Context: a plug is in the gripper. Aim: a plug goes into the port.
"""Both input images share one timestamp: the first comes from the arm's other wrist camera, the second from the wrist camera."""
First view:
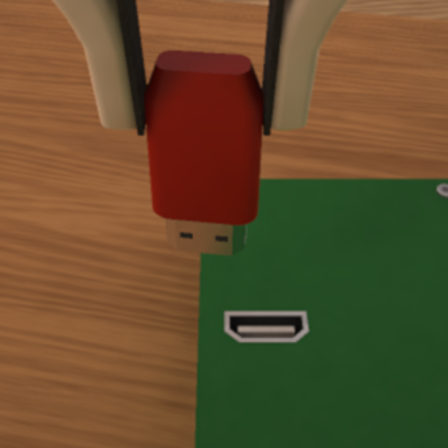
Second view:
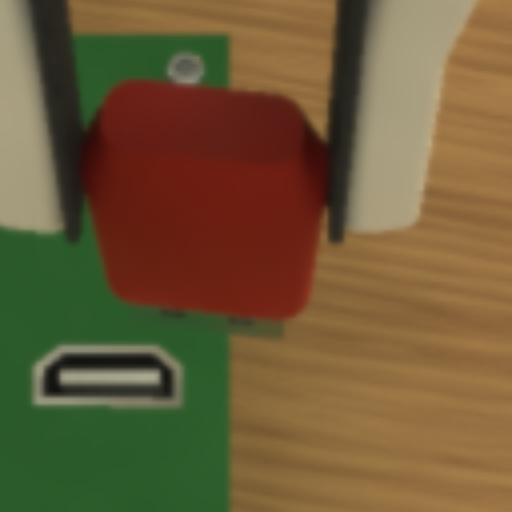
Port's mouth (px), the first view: (266, 326)
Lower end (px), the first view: (205, 244)
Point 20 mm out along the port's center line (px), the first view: (271, 256)
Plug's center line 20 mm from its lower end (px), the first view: (204, 158)
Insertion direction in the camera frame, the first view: [0.00, 0.85, 0.53]
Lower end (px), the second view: (211, 310)
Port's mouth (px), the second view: (108, 375)
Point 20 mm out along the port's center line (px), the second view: (89, 321)
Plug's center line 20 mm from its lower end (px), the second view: (207, 227)
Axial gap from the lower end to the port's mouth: 2.3 cm
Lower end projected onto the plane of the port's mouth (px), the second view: (214, 374)
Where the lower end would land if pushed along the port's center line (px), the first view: (207, 327)
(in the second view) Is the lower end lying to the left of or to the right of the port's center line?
Right
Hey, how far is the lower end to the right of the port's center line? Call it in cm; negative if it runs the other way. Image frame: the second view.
1.2
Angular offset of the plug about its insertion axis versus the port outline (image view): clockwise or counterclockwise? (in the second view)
clockwise
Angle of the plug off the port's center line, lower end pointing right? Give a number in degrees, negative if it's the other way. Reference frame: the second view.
0
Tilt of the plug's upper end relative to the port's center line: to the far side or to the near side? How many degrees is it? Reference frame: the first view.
1° to the near side
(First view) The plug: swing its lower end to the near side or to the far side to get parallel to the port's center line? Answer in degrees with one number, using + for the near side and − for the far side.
1
